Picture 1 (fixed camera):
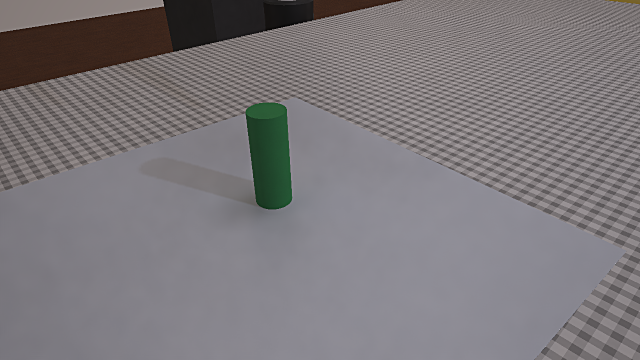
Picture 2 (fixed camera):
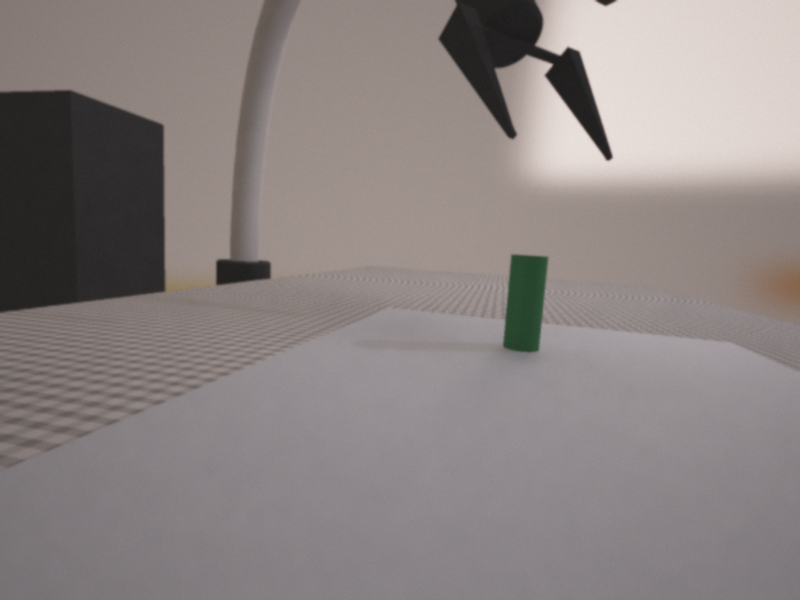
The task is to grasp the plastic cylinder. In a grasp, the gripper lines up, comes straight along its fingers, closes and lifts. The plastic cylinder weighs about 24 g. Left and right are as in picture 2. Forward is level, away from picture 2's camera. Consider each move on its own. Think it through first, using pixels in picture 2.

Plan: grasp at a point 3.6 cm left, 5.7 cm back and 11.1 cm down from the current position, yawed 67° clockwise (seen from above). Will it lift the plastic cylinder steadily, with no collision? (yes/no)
Open fingertips: (458, 288) and (610, 306)
Their height above the table: 3.4 cm
Way in: clear.
The fingers overlap it by 0.7 cm from their tips.
They meet a corner or a slope.
That's too steep for friction to hold.
Answer: no

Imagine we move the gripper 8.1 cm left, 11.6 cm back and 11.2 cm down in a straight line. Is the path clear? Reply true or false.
Path of the gripper's tip: (565, 149) to (475, 305)
Height above the table: 14.5 cm to 3.3 cm
After 15.5 cm, a finger hits the plastic cylinder at (543, 256).
Answer: false

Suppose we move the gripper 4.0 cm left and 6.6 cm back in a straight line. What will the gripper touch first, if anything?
Path of the gripper's tip: (565, 149) to (541, 123)
Height above the table: 14.5 cm to 14.5 cm
Nothing is in the way.
Answer: Nothing

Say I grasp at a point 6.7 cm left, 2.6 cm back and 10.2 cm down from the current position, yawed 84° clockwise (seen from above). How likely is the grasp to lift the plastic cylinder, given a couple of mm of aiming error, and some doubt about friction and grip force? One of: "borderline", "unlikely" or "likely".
Open fingertips: (431, 270) and (533, 283)
Their height above the table: 4.4 cm
Way in: a finger hits the plastic cylinder at (545, 257).
Answer: unlikely

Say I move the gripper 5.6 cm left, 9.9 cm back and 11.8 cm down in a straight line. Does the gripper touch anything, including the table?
Path of the gripper's tip: (565, 149) to (512, 314)
Height above the table: 14.5 cm to 2.7 cm
Nothing is in the way.
Answer: No
